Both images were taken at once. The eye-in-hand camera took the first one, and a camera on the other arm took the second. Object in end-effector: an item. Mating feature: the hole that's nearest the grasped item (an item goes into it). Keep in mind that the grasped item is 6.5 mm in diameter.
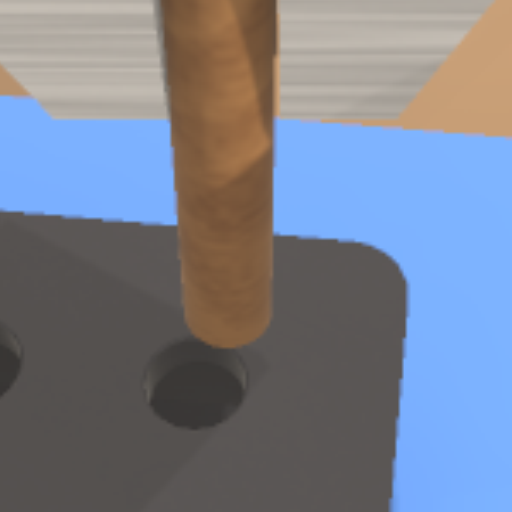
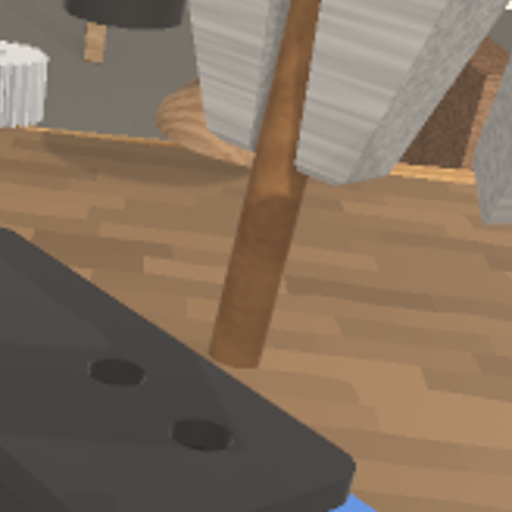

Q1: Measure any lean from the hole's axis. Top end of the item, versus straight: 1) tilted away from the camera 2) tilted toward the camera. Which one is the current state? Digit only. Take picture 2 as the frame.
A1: 1

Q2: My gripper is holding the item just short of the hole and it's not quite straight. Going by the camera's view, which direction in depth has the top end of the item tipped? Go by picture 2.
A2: Away from the camera

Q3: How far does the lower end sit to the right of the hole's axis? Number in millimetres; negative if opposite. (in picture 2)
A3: 2

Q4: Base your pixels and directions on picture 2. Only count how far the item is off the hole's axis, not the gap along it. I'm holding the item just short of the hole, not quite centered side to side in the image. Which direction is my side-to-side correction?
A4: Leftward.

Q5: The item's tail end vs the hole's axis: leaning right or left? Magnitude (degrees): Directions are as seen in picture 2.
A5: right, 3°

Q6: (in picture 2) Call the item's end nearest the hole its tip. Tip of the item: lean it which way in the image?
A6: Right

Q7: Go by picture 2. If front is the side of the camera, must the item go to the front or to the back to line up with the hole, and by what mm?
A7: To the back, 2 mm.

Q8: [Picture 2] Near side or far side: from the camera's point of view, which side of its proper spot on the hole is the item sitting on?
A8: Near side
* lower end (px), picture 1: x=227, y=310
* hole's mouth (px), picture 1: x=195, y=382
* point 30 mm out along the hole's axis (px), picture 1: x=169, y=176
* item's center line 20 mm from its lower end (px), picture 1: x=222, y=141
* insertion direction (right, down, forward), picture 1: [0.01, 0.41, 0.91]
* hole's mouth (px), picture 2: x=201, y=433
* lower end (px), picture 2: x=234, y=356
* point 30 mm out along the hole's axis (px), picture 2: x=241, y=210
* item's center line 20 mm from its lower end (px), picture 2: x=273, y=197
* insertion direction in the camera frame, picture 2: [-0.10, 0.85, 0.52]
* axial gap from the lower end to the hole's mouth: 13 mm
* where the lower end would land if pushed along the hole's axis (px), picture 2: x=217, y=444
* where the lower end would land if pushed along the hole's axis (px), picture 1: x=233, y=384
